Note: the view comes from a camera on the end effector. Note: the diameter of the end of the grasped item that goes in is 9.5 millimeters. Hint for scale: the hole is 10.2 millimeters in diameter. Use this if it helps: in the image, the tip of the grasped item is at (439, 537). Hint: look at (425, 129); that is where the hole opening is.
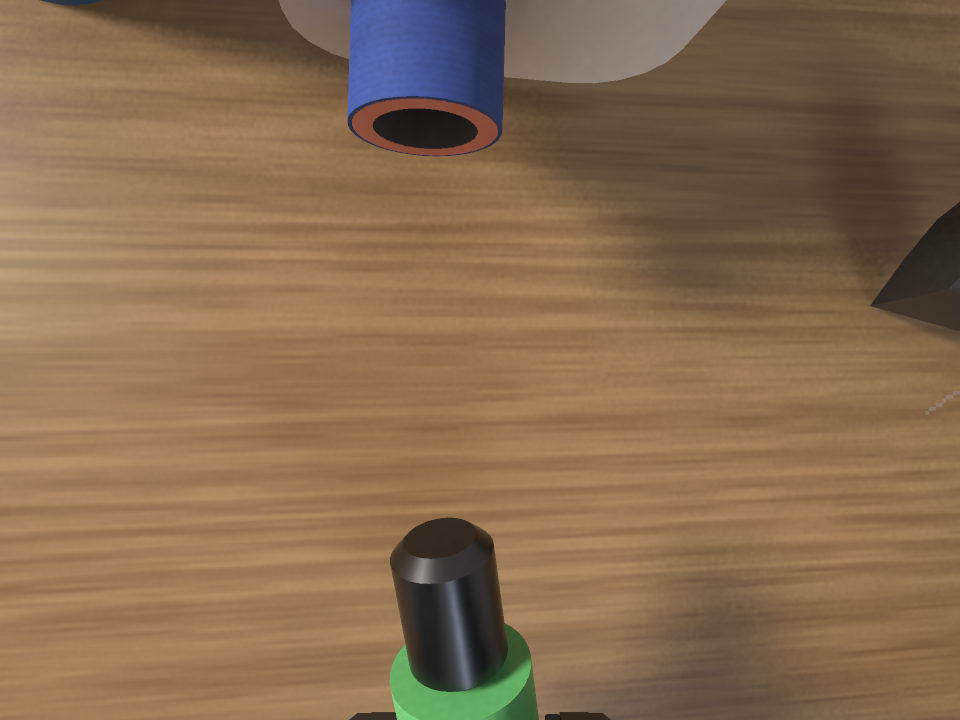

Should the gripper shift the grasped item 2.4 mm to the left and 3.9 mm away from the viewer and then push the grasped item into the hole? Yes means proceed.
No. Swing the grasped item's back end 9.9 degrees to the left and 15.3 degrees toward the viewer, pivoting on its tip. Then make that move, and guide it straight in.
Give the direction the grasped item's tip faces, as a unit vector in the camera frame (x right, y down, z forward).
[-0.13, -0.96, -0.26]
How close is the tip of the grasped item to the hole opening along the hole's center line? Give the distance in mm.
38.3 mm
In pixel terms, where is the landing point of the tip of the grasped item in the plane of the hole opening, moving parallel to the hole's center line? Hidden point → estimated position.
(451, 115)
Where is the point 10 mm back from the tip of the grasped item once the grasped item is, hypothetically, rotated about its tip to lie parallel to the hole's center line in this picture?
(436, 648)
